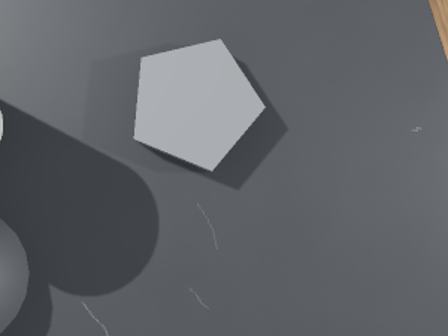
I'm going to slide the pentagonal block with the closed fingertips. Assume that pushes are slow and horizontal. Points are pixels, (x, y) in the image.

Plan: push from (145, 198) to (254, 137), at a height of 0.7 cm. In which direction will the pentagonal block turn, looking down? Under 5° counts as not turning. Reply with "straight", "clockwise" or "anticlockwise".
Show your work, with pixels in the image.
In the image, it goes mostly right.
The center of mass is at (194, 104).
The push's line passes below the center of mass.
Pushing right, below the center of mass, turns it counterclockwise.
Answer: anticlockwise
